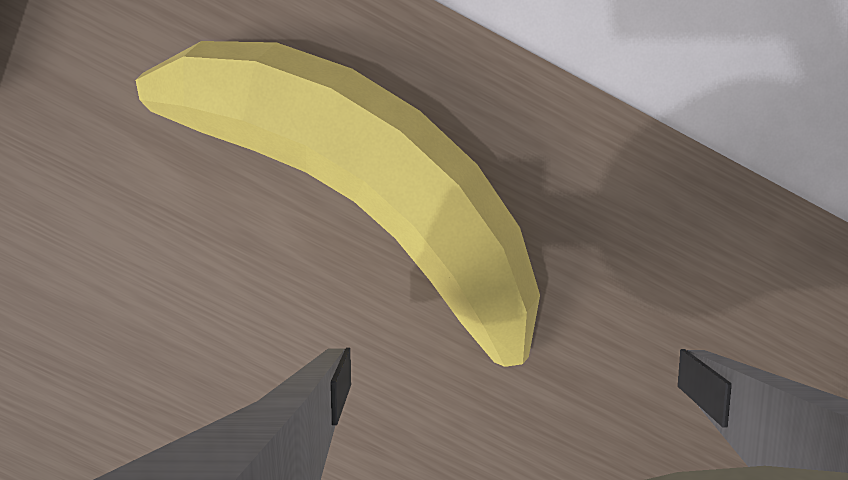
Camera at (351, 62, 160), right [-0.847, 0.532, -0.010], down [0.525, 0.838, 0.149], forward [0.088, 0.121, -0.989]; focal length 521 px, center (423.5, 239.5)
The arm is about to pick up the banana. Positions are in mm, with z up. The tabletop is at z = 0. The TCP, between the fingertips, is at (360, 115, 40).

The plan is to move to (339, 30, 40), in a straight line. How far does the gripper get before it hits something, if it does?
All the way

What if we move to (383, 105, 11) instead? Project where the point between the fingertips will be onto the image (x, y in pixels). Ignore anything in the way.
(416, 341)

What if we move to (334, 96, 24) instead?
(551, 235)

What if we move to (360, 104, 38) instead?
(489, 327)

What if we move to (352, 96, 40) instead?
(501, 283)

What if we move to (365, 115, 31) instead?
(492, 363)

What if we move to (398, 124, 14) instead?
(406, 419)
